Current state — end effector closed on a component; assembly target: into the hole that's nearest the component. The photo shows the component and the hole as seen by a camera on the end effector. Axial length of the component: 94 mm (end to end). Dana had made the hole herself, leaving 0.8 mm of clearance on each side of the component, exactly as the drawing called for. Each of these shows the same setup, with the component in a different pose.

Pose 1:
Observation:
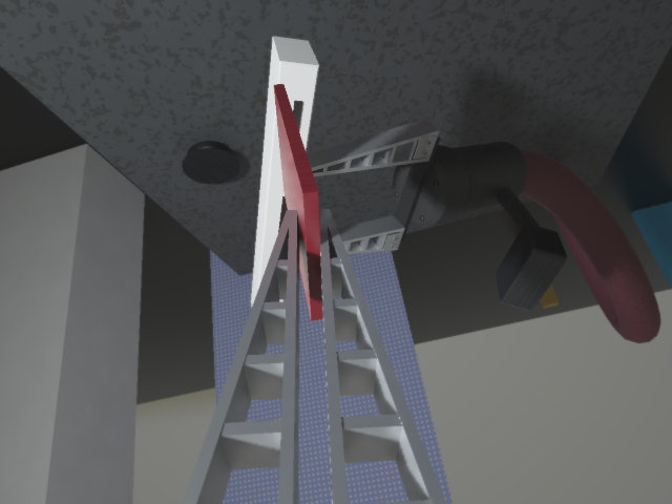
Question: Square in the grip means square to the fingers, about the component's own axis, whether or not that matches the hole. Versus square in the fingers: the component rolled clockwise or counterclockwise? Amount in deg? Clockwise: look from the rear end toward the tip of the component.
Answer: 0 degrees

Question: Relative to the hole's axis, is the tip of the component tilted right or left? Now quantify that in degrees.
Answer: 1 degree left

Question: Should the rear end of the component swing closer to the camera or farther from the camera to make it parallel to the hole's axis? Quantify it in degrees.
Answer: 3 degrees farther
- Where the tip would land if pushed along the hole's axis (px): (278, 117)
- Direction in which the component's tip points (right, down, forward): [-0.19, -0.63, 0.75]

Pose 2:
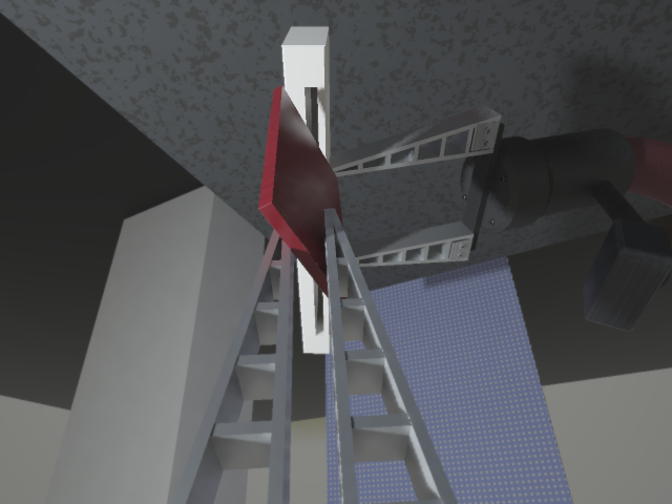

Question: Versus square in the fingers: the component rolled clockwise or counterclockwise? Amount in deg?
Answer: 27 degrees counterclockwise

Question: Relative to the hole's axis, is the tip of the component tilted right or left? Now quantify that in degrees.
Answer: 5 degrees left

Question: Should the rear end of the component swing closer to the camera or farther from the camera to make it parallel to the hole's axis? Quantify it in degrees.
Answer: 2 degrees closer
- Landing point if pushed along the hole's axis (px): (309, 127)
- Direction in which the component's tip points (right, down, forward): [-0.05, -0.66, 0.75]

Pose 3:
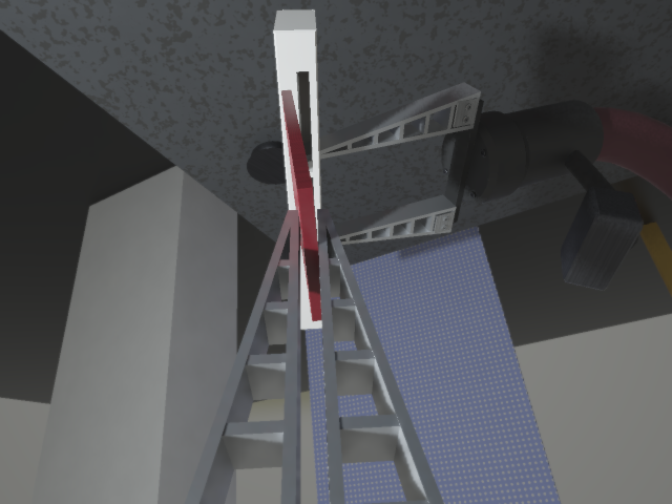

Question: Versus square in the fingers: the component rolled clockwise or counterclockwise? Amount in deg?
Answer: 2 degrees counterclockwise

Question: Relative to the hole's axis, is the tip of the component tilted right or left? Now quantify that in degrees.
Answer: 5 degrees left

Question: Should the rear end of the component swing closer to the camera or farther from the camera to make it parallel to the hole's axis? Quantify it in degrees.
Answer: 4 degrees farther
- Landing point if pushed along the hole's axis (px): (293, 125)
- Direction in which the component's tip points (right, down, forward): [-0.14, -0.60, 0.78]

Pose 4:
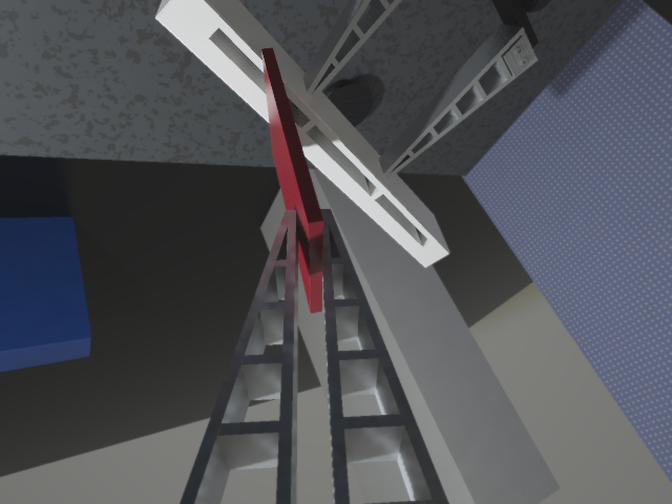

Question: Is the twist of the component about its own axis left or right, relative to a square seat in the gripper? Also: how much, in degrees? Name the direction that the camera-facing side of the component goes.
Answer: 1 degree right

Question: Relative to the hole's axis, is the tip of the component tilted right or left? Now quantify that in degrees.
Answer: 6 degrees left

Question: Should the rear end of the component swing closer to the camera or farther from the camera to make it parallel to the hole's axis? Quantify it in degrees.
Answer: 8 degrees closer
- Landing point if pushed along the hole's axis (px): (272, 101)
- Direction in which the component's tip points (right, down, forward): [-0.23, -0.80, 0.55]

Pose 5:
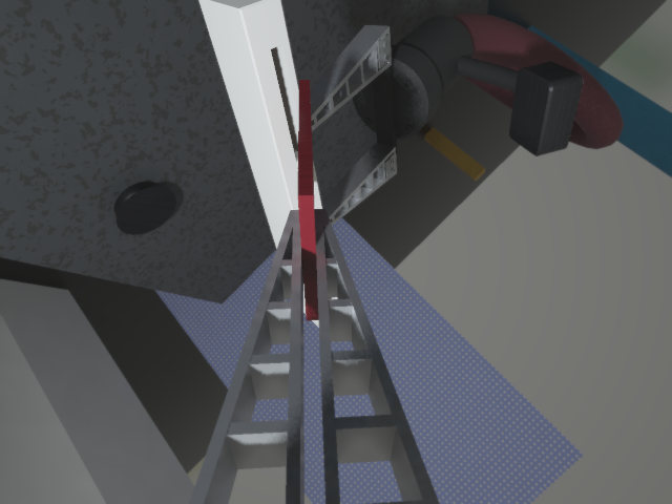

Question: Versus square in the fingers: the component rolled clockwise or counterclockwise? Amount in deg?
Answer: 0 degrees

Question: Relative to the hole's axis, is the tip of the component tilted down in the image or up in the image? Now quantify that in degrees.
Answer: 22 degrees up

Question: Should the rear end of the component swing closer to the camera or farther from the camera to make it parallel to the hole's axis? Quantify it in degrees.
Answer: 27 degrees farther
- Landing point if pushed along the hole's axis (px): (297, 131)
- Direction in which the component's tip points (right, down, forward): [-0.05, -0.66, 0.75]

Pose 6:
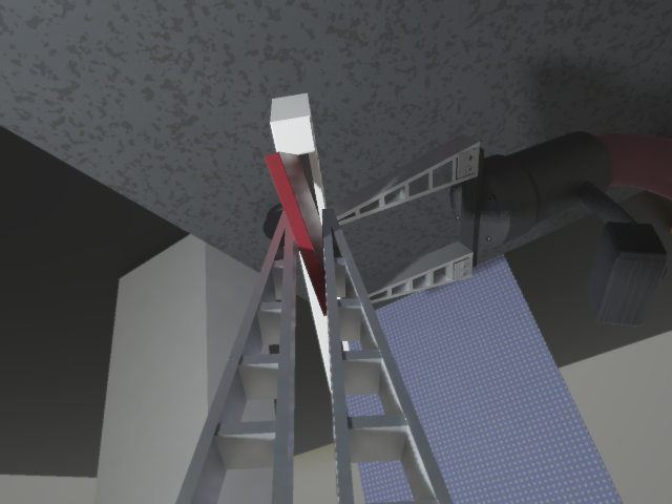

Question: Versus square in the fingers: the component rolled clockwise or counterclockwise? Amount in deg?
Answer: 17 degrees counterclockwise

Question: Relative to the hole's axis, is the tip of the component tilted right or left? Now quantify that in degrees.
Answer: 2 degrees right

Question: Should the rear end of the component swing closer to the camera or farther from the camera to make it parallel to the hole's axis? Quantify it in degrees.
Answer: 23 degrees farther
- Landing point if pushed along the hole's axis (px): (310, 197)
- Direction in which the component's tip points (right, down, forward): [-0.02, -0.22, 0.98]
